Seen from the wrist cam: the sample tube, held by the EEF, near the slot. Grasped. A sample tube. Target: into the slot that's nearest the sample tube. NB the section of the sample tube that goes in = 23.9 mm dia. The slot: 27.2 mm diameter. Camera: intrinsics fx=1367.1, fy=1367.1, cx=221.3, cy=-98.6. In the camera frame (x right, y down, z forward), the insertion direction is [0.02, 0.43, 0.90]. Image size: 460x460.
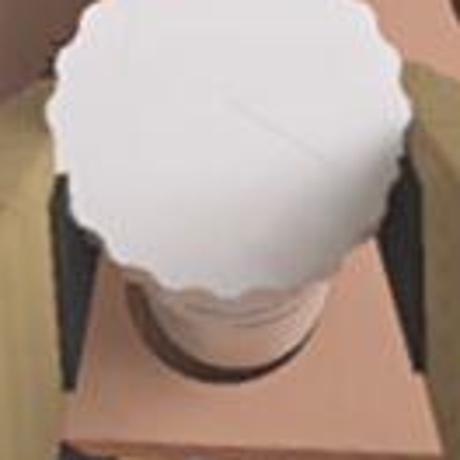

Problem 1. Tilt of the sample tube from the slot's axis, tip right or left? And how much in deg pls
left, 0.1 degrees
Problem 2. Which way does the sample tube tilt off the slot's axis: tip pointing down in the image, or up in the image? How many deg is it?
up, 0.4 degrees
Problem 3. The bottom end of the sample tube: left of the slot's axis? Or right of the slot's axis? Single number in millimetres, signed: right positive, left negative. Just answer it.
+1.7
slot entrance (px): (224, 280)
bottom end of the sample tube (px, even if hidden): (236, 275)
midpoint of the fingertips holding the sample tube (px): (232, 146)
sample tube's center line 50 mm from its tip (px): (232, 189)
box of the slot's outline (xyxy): [125, 182, 323, 384]
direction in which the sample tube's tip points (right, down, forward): [0.02, 0.42, 0.91]
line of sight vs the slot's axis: 9.9 degrees
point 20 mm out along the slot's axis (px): (221, 251)
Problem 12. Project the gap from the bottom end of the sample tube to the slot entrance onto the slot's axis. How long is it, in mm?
Can't tell exactly when looking along the axis: about 0 to 12 mm. A look from the side would settle it.
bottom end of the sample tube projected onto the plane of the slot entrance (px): (237, 280)
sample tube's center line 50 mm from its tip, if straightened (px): (231, 185)
